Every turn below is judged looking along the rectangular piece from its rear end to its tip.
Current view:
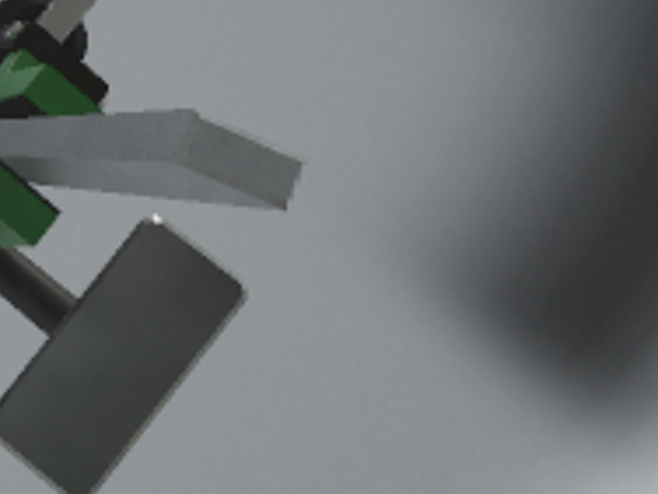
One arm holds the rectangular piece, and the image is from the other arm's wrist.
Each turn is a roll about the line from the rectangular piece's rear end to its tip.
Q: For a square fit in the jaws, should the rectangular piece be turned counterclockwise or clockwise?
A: counterclockwise
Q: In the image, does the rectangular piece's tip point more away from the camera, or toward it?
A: toward
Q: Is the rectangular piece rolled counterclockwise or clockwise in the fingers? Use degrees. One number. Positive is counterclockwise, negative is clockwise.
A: -18
